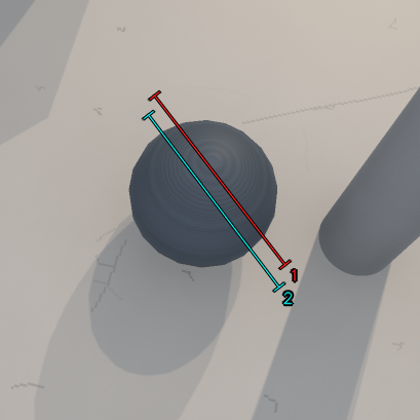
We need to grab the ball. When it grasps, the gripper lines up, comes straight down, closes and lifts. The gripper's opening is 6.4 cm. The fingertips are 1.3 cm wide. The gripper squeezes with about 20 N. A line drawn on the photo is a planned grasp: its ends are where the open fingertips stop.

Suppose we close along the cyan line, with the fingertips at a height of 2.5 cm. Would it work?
Yes
